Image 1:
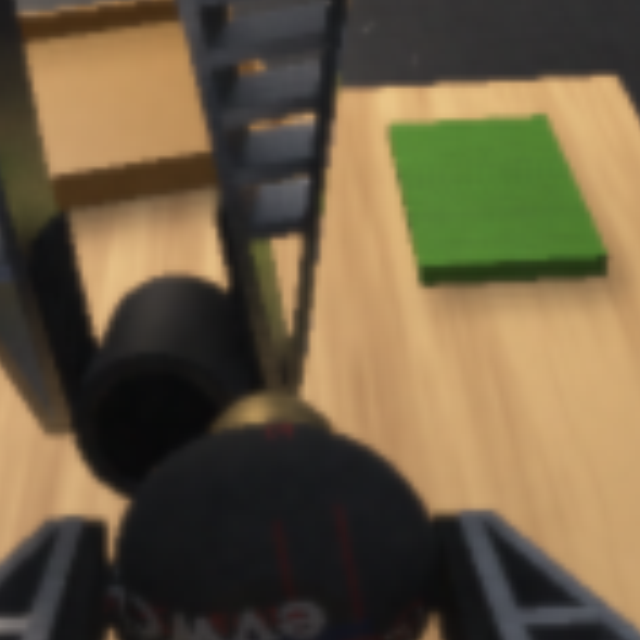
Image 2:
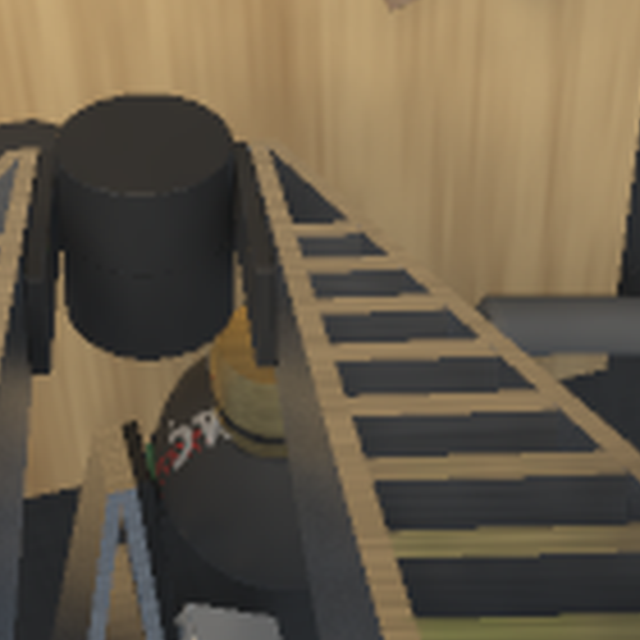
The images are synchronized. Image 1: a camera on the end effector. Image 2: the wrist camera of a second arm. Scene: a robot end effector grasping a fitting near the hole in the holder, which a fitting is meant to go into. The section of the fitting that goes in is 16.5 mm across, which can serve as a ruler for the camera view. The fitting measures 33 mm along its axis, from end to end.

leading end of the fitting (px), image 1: (272, 437)
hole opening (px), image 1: (157, 432)
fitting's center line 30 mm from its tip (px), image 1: (277, 624)
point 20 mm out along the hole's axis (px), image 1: (131, 525)
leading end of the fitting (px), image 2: (270, 340)
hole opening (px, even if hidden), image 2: (150, 299)
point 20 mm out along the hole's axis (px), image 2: (155, 420)
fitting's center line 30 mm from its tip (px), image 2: (281, 488)
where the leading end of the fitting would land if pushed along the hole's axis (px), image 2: (270, 299)
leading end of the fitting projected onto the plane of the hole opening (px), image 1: (276, 410)
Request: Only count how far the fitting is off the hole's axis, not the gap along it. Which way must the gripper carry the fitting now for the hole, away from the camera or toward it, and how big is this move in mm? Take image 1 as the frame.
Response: Away from the camera, 7 mm.
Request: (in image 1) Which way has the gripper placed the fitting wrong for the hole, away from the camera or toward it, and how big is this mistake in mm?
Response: Toward the camera, 7 mm.
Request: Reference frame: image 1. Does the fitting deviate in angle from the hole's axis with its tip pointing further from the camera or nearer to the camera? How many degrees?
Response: nearer, 6°
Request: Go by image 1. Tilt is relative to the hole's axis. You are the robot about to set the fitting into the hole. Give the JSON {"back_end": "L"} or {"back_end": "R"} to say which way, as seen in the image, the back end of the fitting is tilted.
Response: {"back_end": "R"}
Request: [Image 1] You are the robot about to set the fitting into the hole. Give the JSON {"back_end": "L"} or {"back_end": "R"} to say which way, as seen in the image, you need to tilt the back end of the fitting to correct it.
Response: {"back_end": "L"}
